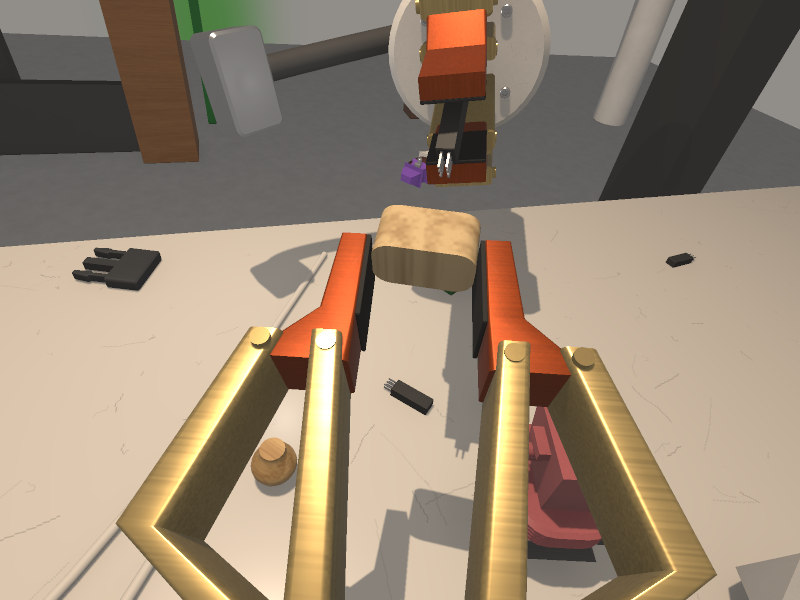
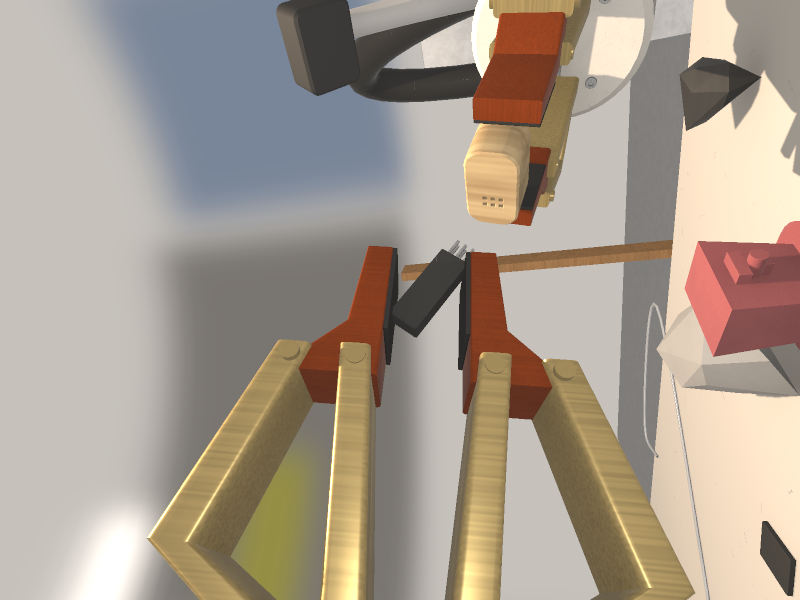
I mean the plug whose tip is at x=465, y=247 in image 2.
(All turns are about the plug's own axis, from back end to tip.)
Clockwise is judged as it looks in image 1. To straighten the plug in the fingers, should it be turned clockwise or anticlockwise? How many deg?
anticlockwise, 2.6 deg

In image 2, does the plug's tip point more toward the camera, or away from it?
away

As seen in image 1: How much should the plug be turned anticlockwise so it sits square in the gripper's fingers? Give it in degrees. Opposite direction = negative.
+2.6
